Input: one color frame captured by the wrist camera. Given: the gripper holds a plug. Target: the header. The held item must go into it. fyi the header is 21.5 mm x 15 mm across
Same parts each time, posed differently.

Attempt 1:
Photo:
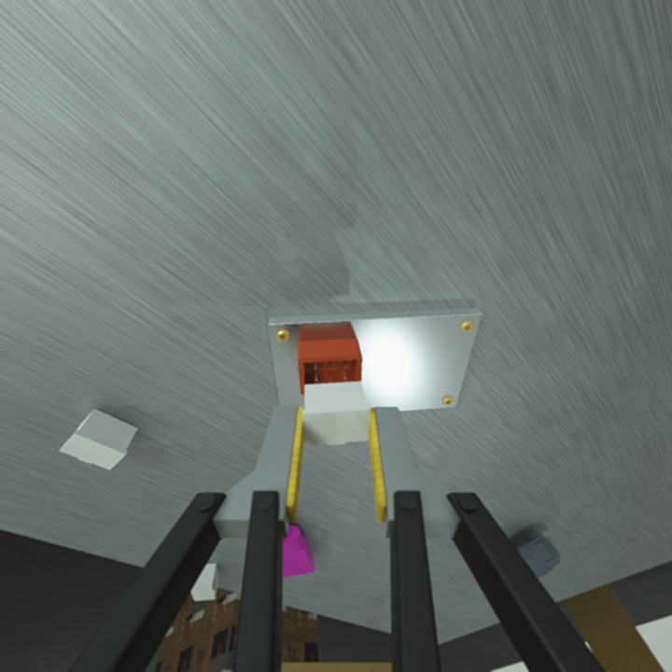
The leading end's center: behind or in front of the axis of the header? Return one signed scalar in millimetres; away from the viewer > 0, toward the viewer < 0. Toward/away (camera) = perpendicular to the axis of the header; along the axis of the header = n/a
1.9
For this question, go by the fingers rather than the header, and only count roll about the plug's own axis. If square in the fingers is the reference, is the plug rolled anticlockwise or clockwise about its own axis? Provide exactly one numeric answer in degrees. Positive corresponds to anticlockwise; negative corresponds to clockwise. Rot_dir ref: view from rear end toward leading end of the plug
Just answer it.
0

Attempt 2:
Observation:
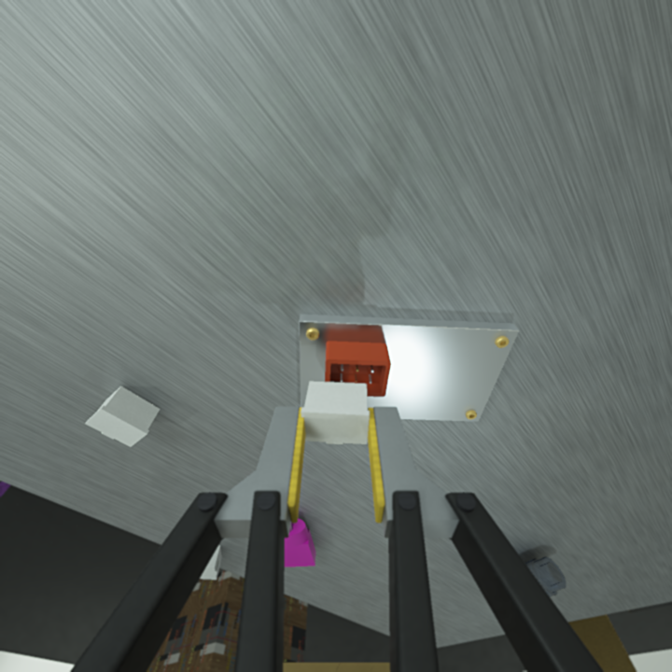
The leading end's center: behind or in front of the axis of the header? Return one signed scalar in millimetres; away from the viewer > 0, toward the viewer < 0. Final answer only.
0.9
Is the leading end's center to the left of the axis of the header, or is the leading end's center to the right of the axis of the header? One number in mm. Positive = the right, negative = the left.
-7.7
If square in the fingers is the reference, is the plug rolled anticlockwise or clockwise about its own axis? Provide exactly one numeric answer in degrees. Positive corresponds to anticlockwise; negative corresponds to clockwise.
0
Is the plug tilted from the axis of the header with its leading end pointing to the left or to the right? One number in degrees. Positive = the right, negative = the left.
4

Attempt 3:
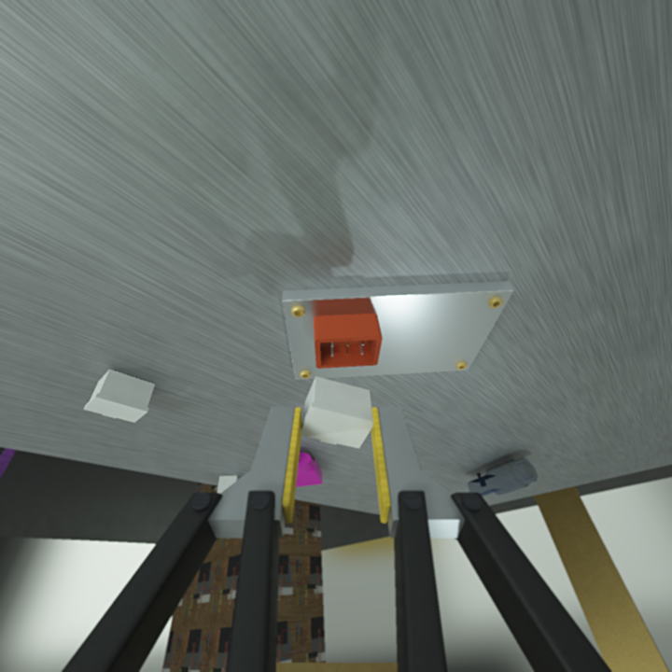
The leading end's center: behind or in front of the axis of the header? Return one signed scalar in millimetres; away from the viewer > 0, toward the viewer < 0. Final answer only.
6.6
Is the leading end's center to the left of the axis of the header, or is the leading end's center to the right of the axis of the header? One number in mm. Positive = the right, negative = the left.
-6.0
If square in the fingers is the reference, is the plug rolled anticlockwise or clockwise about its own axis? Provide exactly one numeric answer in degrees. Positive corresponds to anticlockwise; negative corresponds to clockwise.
-19
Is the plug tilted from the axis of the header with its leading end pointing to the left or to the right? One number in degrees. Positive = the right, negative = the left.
3

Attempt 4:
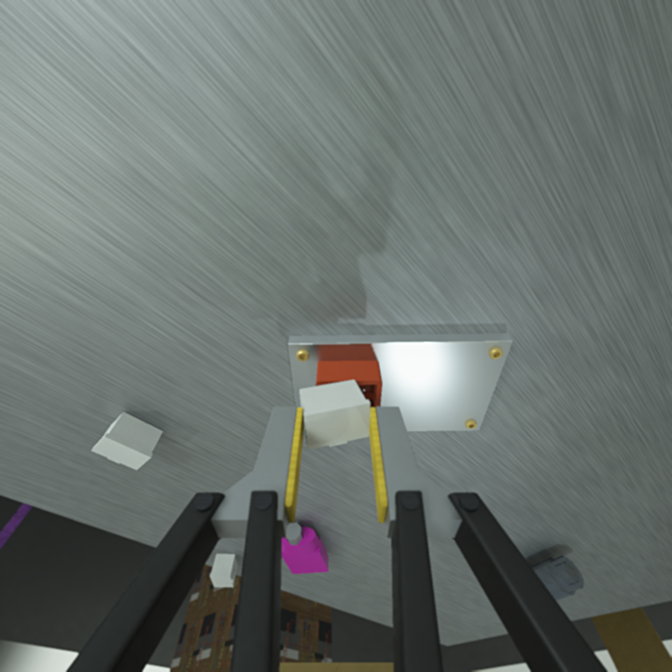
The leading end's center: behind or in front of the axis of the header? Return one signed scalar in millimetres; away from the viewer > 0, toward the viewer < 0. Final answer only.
-3.7
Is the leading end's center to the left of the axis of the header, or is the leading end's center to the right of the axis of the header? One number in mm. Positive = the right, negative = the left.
-8.3
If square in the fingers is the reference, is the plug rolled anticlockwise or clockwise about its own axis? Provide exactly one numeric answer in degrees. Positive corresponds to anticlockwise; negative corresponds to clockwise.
1
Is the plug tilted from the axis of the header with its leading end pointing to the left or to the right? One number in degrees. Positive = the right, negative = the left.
-15

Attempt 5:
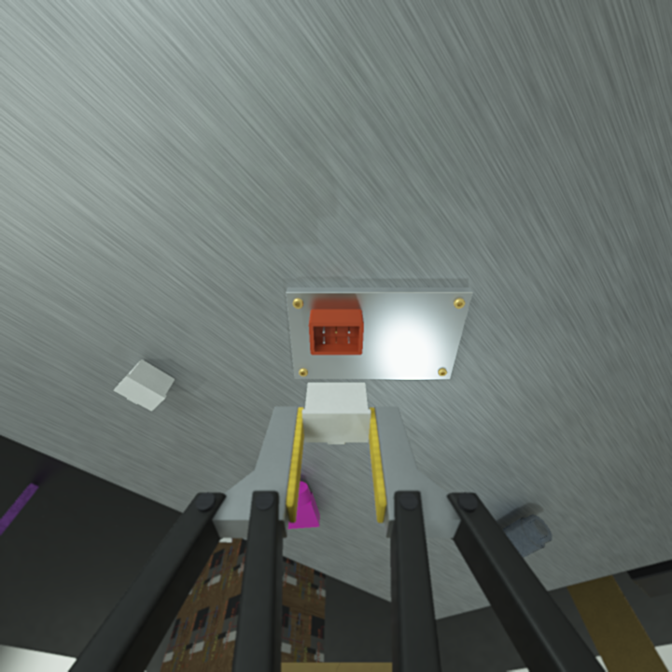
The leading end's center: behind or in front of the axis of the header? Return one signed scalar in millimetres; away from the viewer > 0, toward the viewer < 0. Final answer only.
0.0
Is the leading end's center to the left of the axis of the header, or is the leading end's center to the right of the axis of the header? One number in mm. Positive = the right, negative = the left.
0.0
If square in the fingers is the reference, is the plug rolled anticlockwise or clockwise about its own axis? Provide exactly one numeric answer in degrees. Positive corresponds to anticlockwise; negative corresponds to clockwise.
0
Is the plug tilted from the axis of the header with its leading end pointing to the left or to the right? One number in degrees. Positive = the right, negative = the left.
0

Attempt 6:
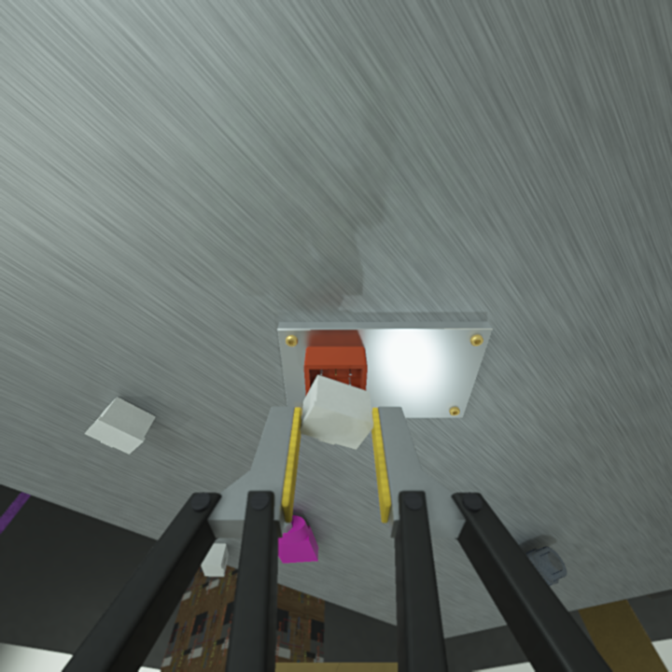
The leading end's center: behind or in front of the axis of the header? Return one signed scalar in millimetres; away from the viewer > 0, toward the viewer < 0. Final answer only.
-3.3
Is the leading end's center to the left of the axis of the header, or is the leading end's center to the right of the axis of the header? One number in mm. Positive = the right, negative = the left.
0.2
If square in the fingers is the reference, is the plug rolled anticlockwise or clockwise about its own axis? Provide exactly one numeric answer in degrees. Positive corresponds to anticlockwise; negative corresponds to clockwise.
-24
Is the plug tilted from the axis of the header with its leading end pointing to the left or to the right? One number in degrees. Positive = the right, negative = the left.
0

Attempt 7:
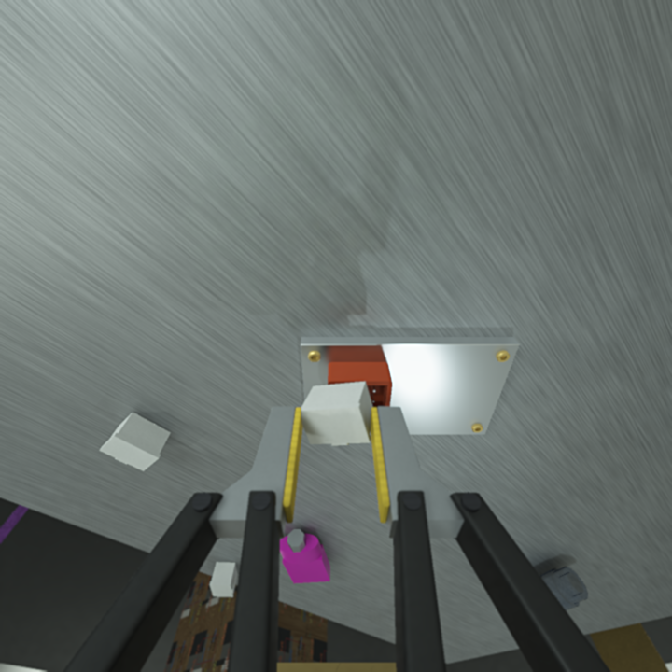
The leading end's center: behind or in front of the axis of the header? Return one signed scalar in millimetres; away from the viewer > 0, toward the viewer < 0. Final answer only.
-5.8
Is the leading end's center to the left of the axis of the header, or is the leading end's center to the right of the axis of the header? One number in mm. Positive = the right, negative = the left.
-6.1
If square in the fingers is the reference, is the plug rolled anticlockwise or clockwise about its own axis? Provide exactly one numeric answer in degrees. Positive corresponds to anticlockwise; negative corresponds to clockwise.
17
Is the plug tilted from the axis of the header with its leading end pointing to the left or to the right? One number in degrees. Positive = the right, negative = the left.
15

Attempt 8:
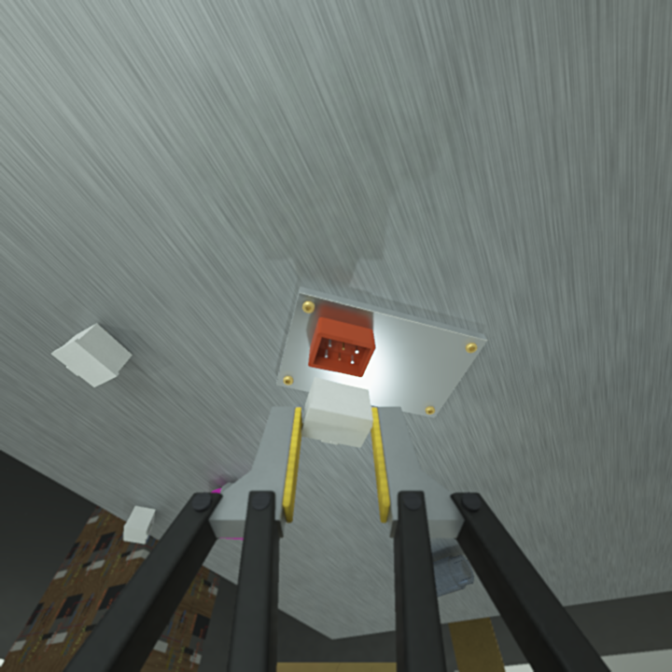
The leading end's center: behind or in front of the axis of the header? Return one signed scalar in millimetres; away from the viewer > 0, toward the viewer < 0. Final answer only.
2.7
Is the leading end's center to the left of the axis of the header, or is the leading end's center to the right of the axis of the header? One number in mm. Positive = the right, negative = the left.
-2.2
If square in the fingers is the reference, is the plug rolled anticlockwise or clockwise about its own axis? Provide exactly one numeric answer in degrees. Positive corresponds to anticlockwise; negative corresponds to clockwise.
-17
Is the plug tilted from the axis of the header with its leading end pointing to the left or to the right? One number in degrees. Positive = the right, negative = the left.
0
